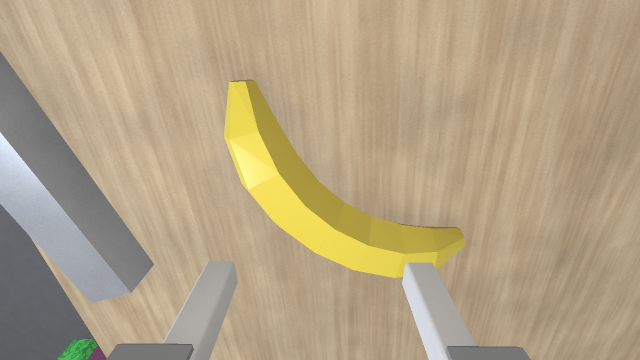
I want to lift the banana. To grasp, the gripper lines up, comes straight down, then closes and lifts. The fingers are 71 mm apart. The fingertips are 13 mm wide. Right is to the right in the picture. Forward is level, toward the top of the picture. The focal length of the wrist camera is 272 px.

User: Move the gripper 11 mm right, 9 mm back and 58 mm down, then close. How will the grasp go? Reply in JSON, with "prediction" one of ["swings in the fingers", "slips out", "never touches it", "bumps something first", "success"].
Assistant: {"prediction": "bumps something first"}

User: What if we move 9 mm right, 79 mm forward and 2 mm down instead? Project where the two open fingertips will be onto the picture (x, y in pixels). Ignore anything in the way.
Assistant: [234, 71] and [463, 73]

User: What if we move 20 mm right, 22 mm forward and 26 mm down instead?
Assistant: [288, 198] and [436, 199]

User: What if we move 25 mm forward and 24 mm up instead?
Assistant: [204, 266] and [435, 268]

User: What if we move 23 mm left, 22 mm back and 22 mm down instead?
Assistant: [210, 275] and [344, 276]
